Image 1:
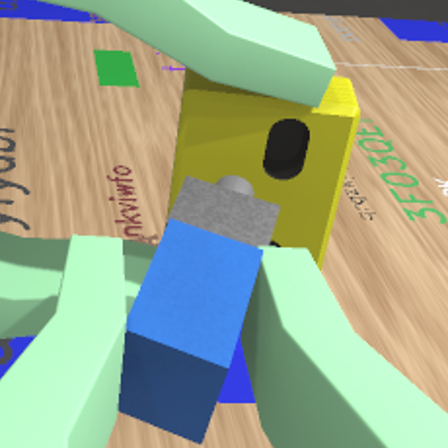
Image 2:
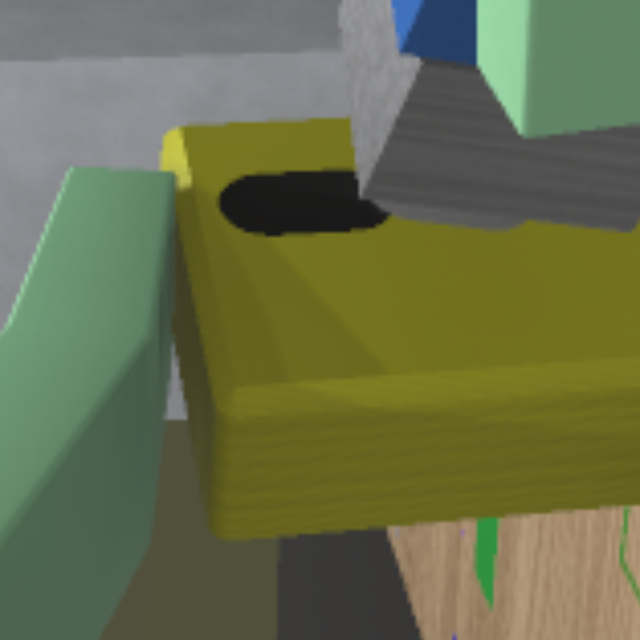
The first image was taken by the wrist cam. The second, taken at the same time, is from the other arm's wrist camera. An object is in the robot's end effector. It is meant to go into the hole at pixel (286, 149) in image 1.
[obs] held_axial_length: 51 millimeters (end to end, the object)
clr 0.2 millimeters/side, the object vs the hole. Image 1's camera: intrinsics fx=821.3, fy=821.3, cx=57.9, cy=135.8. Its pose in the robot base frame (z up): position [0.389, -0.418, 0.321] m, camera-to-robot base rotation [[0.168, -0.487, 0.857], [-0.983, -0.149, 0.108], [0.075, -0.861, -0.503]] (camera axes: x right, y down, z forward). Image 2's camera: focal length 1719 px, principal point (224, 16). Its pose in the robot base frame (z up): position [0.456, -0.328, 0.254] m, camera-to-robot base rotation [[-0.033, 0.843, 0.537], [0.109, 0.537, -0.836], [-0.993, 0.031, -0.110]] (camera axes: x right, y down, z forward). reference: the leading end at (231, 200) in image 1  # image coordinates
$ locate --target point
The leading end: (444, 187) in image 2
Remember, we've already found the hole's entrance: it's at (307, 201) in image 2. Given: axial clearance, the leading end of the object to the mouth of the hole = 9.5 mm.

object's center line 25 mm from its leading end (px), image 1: (202, 281)
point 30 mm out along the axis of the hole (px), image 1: (296, 229)
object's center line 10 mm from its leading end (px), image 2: (485, 107)
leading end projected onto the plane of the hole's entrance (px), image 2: (432, 274)
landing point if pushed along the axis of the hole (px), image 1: (231, 177)

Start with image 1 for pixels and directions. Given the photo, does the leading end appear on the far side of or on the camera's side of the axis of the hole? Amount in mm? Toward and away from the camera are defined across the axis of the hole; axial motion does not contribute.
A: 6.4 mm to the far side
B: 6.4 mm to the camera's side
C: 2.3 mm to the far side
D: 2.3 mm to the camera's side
A

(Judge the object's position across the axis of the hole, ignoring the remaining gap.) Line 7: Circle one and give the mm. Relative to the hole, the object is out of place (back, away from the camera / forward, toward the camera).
Back, away from the camera, 6.4 mm

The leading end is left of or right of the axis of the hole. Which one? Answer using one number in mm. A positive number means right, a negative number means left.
-12.5

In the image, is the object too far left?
Yes

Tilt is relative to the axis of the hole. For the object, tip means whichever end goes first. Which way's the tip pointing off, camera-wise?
Toward the camera.

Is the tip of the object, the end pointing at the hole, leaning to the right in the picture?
Yes

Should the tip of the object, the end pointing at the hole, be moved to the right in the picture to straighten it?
No
